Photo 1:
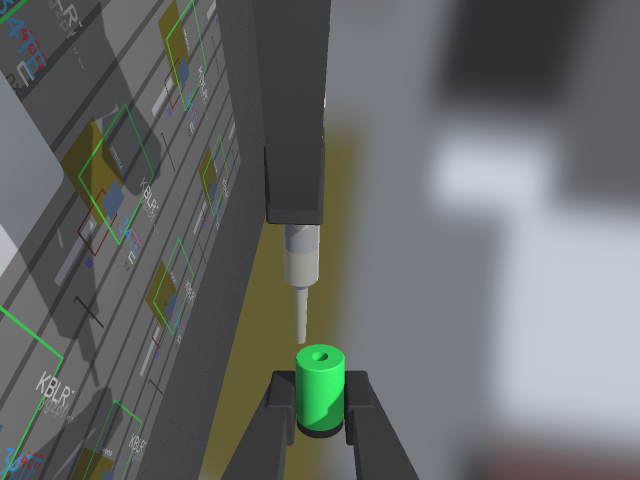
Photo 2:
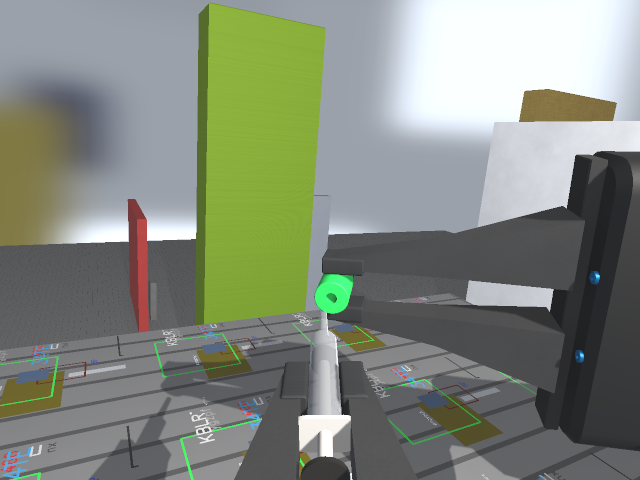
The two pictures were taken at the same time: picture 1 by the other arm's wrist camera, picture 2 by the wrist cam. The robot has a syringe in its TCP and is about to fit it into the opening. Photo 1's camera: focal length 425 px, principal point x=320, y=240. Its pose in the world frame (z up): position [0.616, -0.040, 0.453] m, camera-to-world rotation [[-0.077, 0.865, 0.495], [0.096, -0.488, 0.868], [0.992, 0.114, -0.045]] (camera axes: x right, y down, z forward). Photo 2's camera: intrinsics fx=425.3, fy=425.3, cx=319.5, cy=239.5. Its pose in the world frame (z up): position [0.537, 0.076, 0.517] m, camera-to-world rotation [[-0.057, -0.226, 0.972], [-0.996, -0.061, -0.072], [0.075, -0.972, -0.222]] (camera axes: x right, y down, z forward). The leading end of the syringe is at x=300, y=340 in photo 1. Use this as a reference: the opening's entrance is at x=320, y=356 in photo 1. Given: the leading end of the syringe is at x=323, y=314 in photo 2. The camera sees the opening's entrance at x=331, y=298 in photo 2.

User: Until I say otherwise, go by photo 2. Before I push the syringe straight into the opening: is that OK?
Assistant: Not yet. Tilt the syringe's tail end 9° left and 5° to the far side, pivoting on its tip. Shift the syringe 1 mm right and 7 mm to the near side. Then push it straight in.
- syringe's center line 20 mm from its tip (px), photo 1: x=301, y=286
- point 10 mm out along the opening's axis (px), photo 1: x=320, y=327
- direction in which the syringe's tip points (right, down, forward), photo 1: [-0.03, 0.90, 0.44]
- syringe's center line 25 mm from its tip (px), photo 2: x=323, y=344
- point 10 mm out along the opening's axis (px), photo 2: x=327, y=308
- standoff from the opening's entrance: 4 mm
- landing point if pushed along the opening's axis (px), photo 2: x=324, y=310
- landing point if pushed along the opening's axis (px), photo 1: x=300, y=351

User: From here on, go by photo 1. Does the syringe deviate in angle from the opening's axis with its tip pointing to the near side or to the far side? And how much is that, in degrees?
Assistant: 10° to the far side

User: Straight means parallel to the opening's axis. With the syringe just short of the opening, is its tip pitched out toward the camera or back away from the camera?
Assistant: Back away from the camera
